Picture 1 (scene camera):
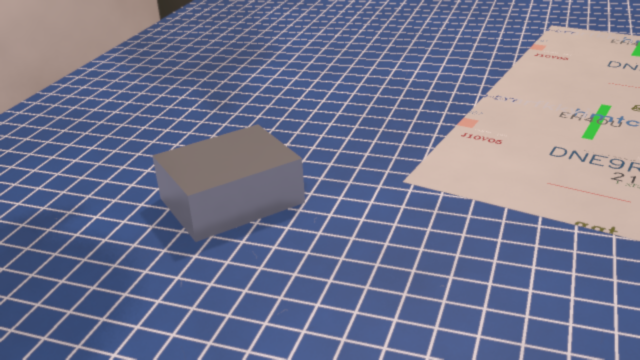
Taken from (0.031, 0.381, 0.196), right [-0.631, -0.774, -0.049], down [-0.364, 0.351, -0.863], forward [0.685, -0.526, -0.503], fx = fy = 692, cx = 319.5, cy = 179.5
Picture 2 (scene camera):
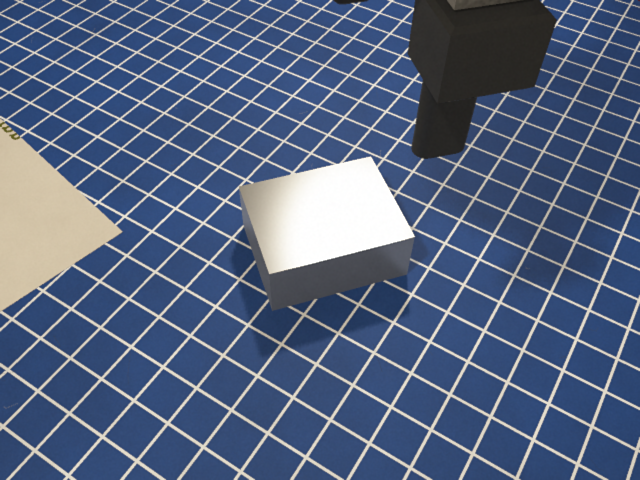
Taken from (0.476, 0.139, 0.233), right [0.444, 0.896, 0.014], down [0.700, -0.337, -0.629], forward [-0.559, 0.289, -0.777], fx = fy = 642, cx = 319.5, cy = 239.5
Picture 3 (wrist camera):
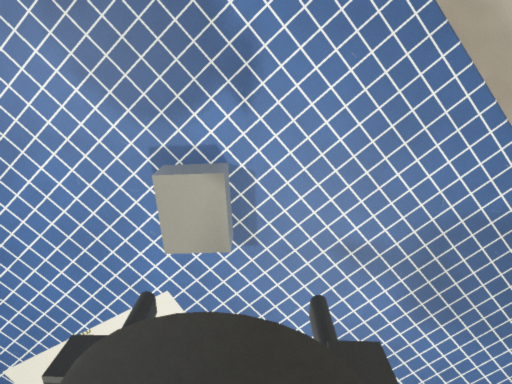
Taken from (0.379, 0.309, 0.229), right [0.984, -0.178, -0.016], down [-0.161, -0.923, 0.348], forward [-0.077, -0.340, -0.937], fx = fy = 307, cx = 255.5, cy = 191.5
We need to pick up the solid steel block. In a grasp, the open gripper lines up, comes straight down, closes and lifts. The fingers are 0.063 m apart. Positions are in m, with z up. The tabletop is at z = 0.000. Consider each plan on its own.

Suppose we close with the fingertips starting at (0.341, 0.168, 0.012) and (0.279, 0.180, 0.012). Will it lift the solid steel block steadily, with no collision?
No

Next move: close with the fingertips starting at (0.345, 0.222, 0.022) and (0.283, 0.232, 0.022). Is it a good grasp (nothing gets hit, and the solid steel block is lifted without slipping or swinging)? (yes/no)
yes

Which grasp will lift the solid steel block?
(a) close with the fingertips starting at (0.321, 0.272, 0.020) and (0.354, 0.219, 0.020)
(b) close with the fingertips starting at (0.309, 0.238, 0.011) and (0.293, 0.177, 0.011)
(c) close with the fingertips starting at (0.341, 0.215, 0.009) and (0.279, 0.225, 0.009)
(c)
